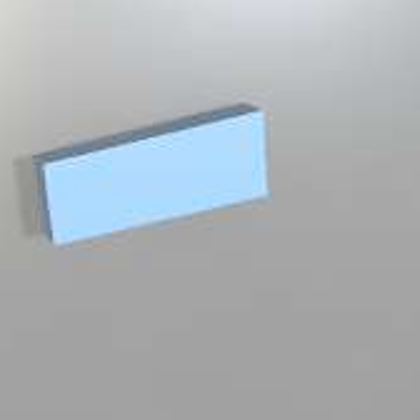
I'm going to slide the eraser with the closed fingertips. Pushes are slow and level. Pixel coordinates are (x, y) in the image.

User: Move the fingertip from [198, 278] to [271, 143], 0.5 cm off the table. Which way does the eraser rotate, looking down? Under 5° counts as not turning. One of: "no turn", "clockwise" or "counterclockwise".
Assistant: counterclockwise
